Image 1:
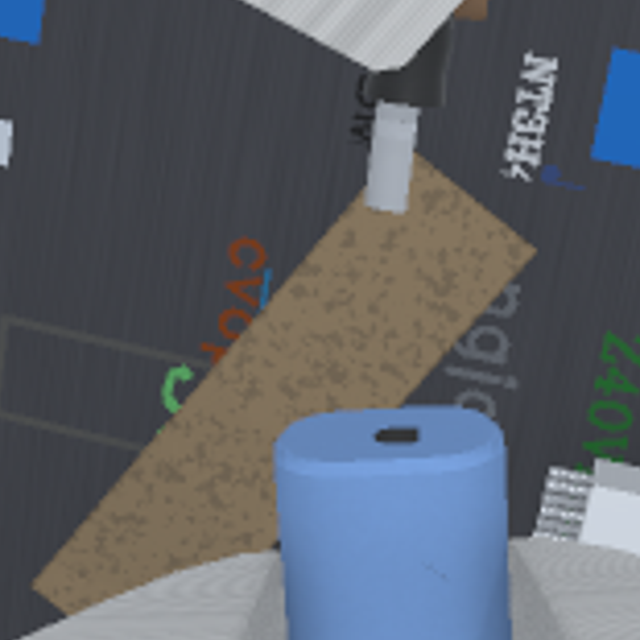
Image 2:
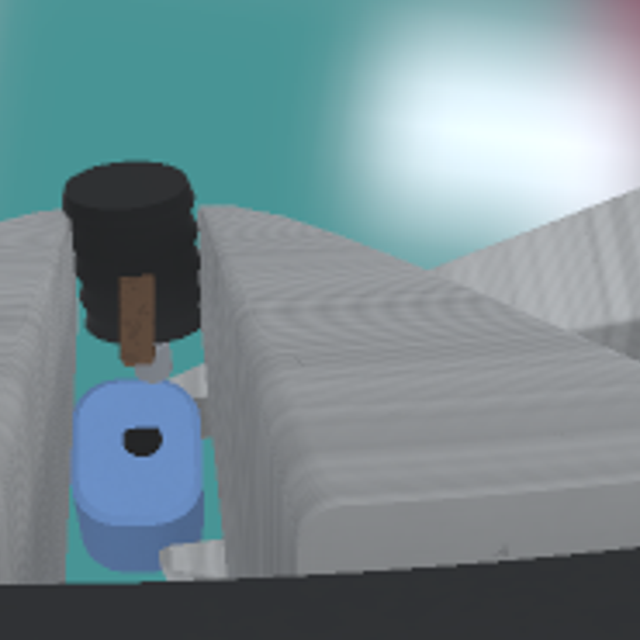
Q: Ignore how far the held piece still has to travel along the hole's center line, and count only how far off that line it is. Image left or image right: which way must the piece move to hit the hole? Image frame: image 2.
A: Image left
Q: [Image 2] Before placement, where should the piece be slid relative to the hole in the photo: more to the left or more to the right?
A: It should be slid more to the left.
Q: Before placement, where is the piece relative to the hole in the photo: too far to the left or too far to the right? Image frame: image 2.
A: It's too far to the right.
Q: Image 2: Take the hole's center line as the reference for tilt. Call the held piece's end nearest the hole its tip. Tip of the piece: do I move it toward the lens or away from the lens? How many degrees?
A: Away from the lens, 10°
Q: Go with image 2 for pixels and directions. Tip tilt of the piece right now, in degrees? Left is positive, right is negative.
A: -3°
